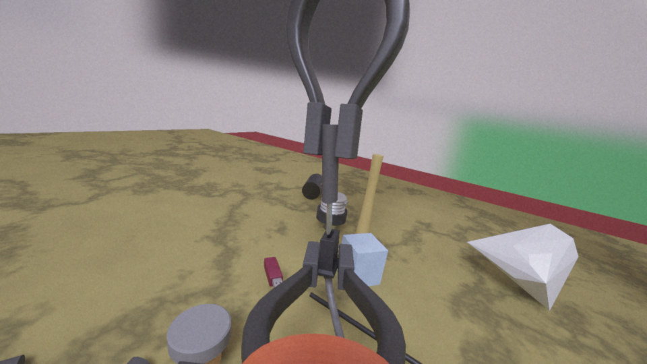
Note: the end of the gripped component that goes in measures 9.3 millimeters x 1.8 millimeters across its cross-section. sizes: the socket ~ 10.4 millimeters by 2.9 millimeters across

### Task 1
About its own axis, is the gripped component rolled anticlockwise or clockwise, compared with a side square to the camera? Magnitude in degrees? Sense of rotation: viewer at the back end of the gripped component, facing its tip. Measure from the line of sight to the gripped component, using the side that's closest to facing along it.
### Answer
Unclear from this view: somewhere between 29.0 degrees clockwise and 1.0 degrees anticlockwise. A closer look or another angle would help.

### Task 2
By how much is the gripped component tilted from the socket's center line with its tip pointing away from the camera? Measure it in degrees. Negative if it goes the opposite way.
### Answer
-1.6

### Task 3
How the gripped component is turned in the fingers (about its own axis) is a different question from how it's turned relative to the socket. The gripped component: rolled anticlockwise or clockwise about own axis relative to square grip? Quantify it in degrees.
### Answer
Hard to tell from this view: probably between 12.0 degrees clockwise and 17.0 degrees anticlockwise. A closer look or another angle would help.

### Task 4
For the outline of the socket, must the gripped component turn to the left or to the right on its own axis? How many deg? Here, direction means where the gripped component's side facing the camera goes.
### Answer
Can't tell exactly from this view: somewhere between 24.0 degrees left and 6.0 degrees right. A closer look or another angle would help.

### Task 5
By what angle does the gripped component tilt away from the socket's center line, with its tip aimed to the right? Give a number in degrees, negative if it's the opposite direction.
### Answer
2.1

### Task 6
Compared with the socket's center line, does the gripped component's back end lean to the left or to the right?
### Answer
Left

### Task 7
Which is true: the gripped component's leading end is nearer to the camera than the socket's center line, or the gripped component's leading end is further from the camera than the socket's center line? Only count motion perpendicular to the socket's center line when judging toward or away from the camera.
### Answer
Nearer
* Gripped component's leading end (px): (329, 231)
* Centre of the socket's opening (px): (330, 234)
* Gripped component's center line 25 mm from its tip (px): (329, 190)
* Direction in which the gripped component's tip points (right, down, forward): [-0.01, 0.97, 0.26]
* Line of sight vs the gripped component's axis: 63.9 degrees
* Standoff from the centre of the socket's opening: 6.0 mm
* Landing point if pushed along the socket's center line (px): (328, 241)
